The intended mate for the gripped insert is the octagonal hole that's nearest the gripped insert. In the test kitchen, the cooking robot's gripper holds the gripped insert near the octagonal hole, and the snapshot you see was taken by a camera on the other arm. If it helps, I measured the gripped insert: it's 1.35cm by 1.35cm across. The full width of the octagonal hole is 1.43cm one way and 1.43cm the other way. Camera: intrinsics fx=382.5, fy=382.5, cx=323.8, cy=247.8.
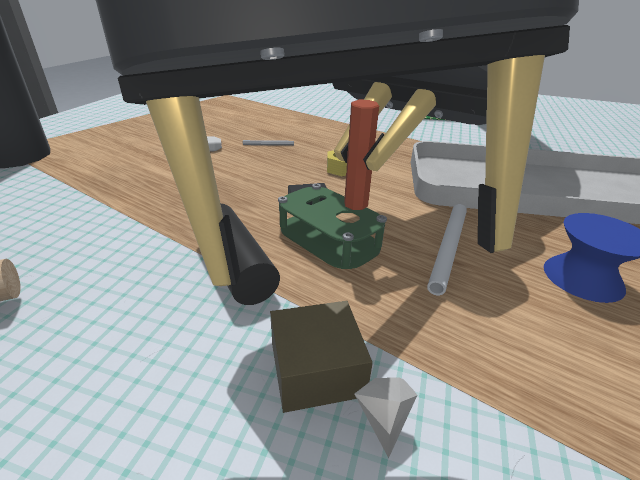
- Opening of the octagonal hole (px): (348, 216)
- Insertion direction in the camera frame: [-0.04, 0.82, 0.57]
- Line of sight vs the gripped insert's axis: 60°
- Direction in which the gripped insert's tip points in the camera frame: [-0.03, 0.80, 0.59]
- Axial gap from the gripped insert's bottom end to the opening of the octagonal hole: 9.2 mm
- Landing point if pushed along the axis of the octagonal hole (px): (354, 218)

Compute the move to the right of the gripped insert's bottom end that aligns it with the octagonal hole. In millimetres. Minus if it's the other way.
-4.2

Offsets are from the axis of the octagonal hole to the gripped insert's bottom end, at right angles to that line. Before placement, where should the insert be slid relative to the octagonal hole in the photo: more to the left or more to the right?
It should be slid more to the left.

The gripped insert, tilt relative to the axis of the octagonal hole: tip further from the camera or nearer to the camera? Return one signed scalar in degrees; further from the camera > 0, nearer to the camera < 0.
1
